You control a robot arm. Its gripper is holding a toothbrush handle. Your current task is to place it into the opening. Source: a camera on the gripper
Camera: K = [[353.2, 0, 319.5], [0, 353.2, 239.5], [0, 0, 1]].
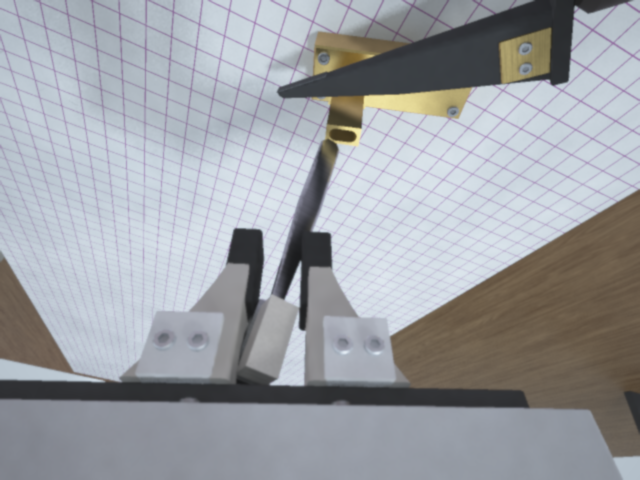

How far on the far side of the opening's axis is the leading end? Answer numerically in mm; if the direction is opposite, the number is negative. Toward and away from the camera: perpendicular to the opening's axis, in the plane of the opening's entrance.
3.1
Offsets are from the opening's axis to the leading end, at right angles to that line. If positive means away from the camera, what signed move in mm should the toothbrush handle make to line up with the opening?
-3.1 mm
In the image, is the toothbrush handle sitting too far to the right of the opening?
No
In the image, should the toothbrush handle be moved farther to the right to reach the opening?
Yes
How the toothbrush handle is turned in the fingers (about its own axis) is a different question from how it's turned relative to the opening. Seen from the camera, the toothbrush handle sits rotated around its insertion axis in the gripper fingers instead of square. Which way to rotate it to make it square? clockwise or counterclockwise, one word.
counterclockwise
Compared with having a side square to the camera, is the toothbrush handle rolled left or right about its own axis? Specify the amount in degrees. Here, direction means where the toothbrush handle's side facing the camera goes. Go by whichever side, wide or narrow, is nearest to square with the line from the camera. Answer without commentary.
right, 13°
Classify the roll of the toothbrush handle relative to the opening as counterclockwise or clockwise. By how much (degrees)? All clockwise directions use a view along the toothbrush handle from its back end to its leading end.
clockwise, 24°
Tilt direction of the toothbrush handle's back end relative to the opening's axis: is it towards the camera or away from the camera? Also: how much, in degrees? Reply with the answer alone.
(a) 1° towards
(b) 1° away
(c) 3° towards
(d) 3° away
c
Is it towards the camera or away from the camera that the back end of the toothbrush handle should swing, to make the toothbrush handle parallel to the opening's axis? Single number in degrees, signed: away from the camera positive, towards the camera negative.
3
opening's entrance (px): x=342, y=135
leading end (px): x=331, y=142
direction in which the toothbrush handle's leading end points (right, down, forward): [0.22, -0.74, 0.64]
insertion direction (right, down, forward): [0.12, -0.79, 0.60]
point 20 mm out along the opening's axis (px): x=339, y=163
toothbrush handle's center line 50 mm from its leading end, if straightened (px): x=318, y=220
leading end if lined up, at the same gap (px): x=342, y=138
